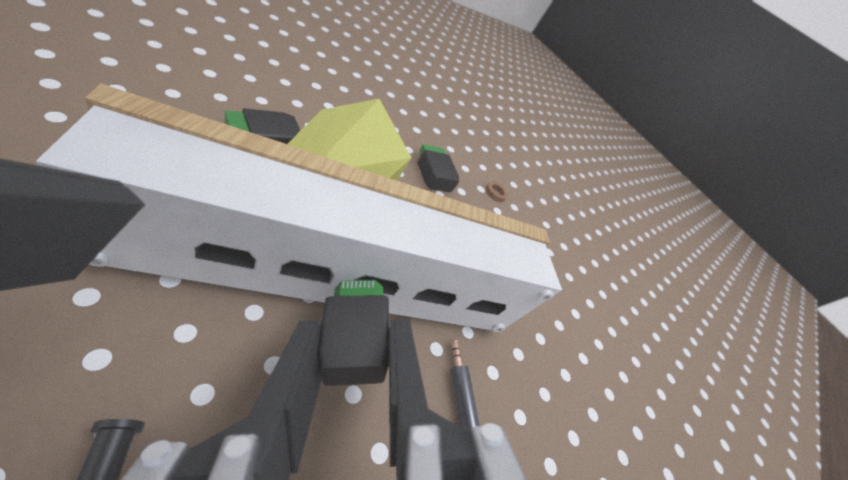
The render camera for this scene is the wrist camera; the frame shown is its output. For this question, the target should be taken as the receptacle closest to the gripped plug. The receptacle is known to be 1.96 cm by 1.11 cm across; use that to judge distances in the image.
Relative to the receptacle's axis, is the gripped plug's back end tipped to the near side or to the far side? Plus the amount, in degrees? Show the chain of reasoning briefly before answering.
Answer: If it were straight, the gripped plug would be seen about 59° from end-on
It's seen about 51° from end-on
Its back end leans 59 - 51 = 8° to the near side, so its tip points to the far side
Final answer: near side, 8°
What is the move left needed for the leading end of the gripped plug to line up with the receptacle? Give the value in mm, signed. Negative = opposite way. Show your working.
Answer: Tip at x=359, y=288, receptacle at x=377, y=285
Gap along the axis ≈ 2.8 mm
Pushed straight in, it lands at x=359, y=282
Its miss has a component of 17.7 px left
Scale that way ≈ 2.4 px/mm
Offset = 17.7 / 2.4 = 7.4 mm
Final answer: -7.4
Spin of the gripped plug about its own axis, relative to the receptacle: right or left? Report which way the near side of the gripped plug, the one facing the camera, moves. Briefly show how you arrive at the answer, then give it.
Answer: Across its tip, its midline runs from x=335, y=289 to x=382, y=288
Matched to the receptacle, that would run from x=336, y=283 to x=381, y=293
So it's rolled about 21° left
Final answer: left
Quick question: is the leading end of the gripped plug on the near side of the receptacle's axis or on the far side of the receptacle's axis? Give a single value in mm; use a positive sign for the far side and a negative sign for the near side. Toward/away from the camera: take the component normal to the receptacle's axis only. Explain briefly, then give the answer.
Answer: Tip at x=359, y=288, receptacle at x=377, y=285
Gap along the axis ≈ 2.8 mm
Pushed straight in, it lands at x=359, y=282
Its miss has a component of 2.0 px to the near side
Scale that way ≈ 1.26 px/mm
Offset = 2.0 / 1.26 = 1.6 mm
Final answer: -1.6
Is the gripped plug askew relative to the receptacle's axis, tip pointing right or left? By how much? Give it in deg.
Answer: 0°
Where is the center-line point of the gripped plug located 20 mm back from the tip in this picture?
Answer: x=356, y=330
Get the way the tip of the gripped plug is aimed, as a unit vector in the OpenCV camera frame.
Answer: [-0.09, -0.67, 0.73]
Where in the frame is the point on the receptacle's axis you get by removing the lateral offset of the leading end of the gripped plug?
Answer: x=377, y=291
